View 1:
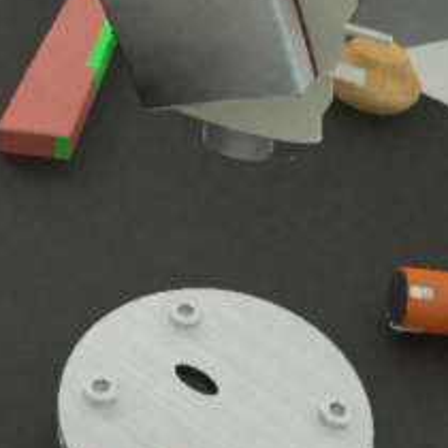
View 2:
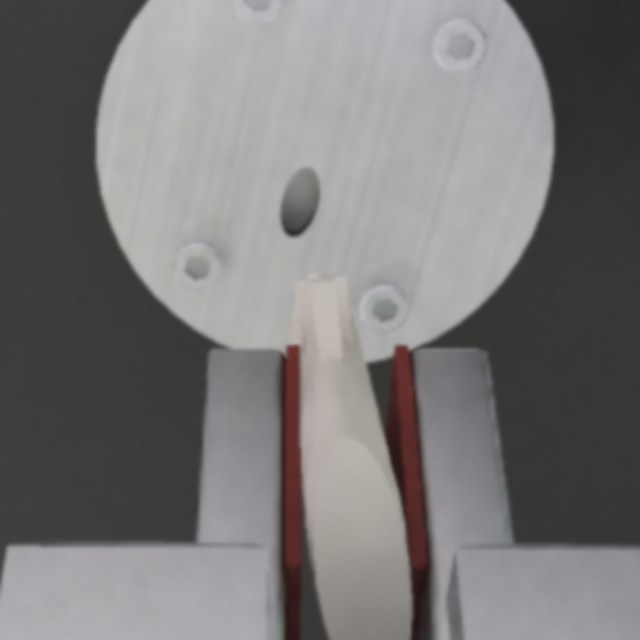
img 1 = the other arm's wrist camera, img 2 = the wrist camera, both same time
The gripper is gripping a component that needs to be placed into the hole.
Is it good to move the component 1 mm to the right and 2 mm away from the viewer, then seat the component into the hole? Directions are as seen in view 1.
No. Tilt the component's back end 2° away from the viewer, pivoting on its tip. Twist it 21° clockwise, as seen from its back end. Then make that move, and slide it straight in.

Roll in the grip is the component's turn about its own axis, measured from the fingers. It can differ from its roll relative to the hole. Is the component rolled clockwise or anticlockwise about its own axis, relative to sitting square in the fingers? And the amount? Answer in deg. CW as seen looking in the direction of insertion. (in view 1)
7° anticlockwise
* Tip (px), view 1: (235, 147)
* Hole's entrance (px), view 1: (196, 379)
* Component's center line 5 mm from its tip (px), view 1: (241, 119)
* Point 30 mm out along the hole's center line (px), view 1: (220, 266)
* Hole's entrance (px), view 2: (300, 202)
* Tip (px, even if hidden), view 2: (326, 366)
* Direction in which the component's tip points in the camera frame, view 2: [-0.02, -0.37, 0.93]
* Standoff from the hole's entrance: 55 mm
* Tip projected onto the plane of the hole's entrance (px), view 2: (315, 207)
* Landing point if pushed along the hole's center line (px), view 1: (189, 385)

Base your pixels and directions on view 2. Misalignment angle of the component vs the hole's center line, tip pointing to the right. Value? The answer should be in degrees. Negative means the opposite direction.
-2

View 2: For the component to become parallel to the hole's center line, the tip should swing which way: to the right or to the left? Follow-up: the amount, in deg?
2° right
